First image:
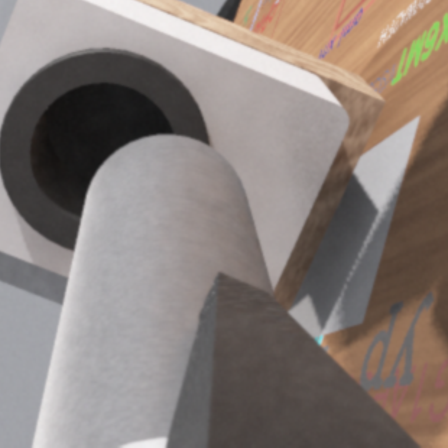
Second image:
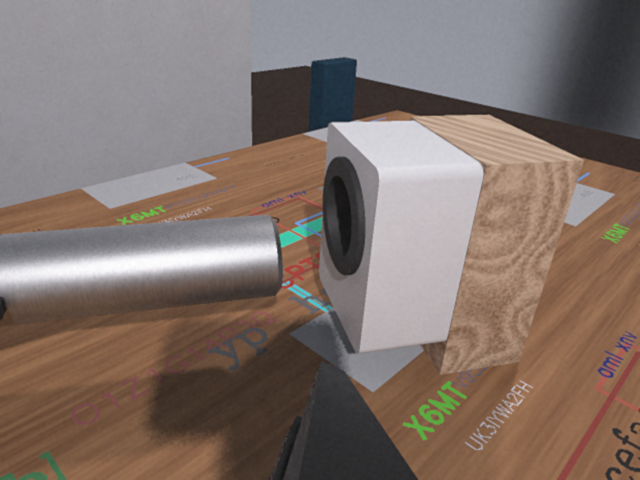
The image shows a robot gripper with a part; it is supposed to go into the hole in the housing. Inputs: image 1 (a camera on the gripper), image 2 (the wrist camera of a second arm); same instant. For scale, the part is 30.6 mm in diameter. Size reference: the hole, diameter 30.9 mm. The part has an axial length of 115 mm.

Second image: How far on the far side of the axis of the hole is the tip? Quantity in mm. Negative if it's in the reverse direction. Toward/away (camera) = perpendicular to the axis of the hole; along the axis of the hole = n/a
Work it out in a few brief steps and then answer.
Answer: The second image: tip at (276, 254), hole at (338, 216)
The first image: tip at (166, 211), hole at (103, 155)
Let g be the gap along the axis, d the offset away from the second image's camera, and s the offset downward in the second image
s ≈ 12.4 mm
In the second image it looks 24.4 mm out along the axis: 0.96 g + 0.29 d - 0.01 s = 24.4
In the first image it looks 7.9 mm out along the axis: 0.25 g + 0.92 d - 0.31 s = 7.9
Solving: g = 23.6 mm, d = 6.3 mm
Answer: 6.3
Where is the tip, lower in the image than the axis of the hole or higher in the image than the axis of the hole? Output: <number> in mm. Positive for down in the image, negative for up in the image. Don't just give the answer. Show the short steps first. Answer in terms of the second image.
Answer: Tip at (276, 254), hole at (338, 216)
Gap along the axis ≈ 23.7 mm
Pushed straight in, it lands at (336, 249)
Its miss has a component of 32.4 px down in the image
Scale that way ≈ 2.62 px/mm
Offset = 32.4 / 2.62 = 12.4 mm
Answer: 12.4
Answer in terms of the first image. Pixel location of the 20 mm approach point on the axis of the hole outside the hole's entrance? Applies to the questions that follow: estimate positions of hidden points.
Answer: (98, 180)
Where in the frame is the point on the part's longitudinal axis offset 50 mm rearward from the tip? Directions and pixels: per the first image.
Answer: (169, 315)
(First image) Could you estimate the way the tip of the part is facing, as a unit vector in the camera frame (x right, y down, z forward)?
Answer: [0.00, -0.19, 0.98]
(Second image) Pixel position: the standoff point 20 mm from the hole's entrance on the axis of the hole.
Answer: (286, 220)
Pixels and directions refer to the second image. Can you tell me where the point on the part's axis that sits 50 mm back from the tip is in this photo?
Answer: (136, 267)
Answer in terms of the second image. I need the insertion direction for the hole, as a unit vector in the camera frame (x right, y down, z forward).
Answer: [0.97, -0.08, 0.24]
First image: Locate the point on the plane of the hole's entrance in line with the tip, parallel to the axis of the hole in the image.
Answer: (166, 178)
